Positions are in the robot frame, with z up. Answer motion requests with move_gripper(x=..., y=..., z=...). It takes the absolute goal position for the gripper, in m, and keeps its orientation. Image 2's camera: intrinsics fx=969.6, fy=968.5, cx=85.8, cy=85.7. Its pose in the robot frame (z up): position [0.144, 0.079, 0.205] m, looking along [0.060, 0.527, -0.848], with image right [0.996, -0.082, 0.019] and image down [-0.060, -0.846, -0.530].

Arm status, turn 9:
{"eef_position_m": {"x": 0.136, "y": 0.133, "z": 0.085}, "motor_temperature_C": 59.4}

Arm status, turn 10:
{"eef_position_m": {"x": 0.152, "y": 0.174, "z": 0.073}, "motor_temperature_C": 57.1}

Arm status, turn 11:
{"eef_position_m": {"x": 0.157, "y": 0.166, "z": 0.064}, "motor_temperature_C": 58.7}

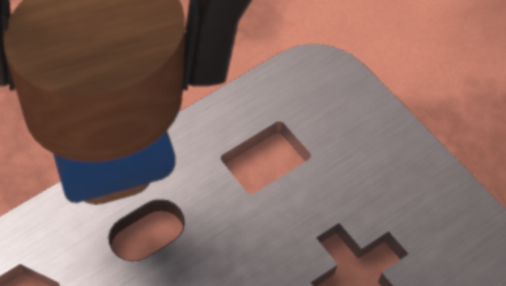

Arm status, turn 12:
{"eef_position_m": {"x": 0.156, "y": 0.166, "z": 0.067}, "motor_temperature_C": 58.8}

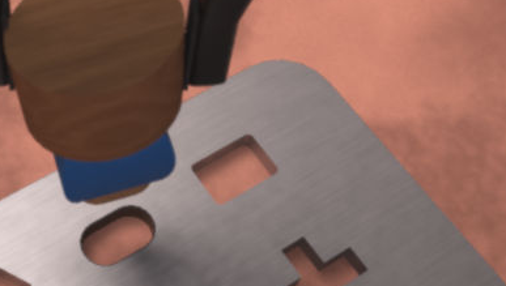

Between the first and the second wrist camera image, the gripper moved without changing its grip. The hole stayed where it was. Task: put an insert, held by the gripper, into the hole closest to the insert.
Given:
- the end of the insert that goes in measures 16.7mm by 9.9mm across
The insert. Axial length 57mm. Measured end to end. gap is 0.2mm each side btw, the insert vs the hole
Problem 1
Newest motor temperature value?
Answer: 58.8 C
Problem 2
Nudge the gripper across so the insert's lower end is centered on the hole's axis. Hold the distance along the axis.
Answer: move_gripper(x=0.158, y=0.163, z=0.067)
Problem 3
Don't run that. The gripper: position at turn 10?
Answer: {"x": 0.152, "y": 0.174, "z": 0.073}
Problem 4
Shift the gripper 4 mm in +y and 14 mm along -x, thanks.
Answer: move_gripper(x=0.142, y=0.170, z=0.067)
